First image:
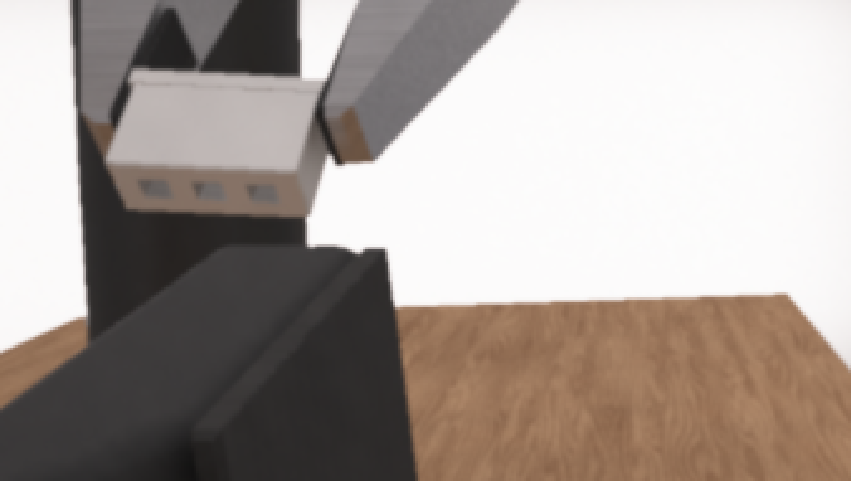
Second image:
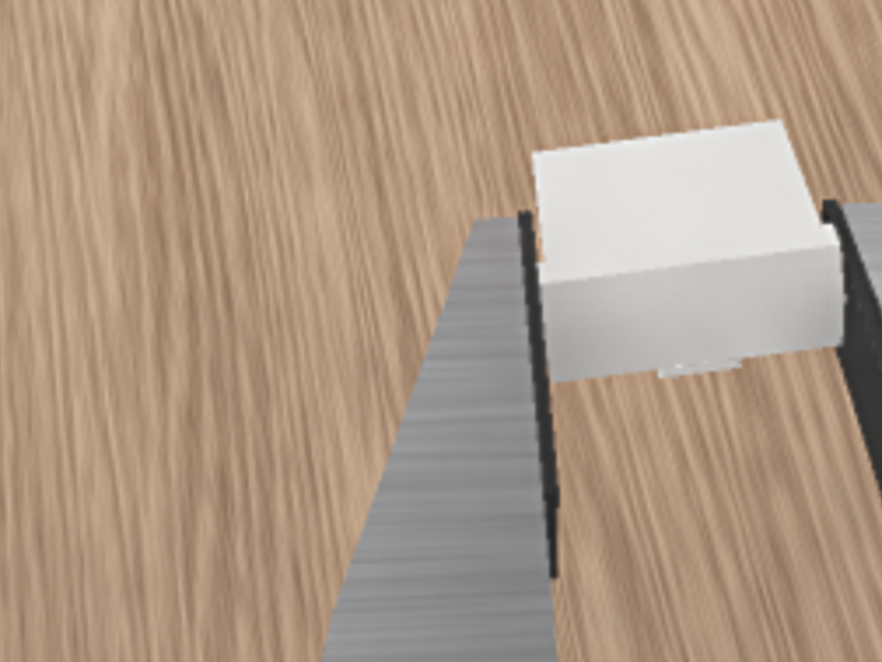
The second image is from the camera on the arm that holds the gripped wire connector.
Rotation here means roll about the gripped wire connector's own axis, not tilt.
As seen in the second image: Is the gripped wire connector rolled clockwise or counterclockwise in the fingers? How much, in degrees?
6° counterclockwise
